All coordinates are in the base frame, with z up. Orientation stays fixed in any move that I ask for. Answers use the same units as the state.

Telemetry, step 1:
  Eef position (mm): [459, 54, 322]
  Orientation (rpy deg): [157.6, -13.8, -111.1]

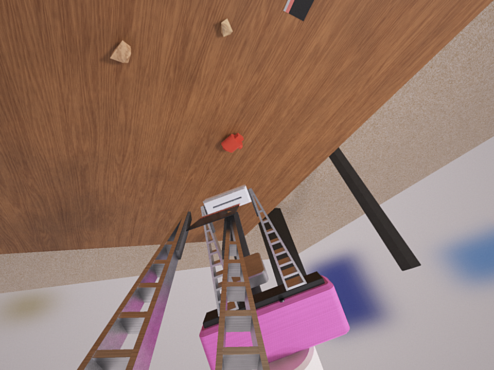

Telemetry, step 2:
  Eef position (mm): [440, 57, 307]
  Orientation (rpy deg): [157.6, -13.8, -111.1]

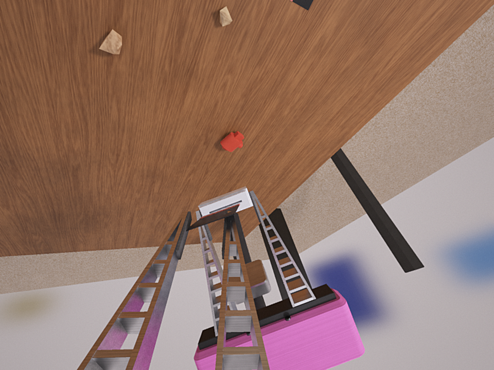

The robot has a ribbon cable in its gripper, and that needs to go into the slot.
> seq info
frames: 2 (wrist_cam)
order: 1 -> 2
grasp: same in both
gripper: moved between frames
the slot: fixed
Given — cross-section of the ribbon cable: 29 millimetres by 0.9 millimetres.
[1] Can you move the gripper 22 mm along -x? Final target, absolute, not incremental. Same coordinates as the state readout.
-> [418, 57, 307]
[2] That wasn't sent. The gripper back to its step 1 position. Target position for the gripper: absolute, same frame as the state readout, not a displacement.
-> [459, 54, 322]
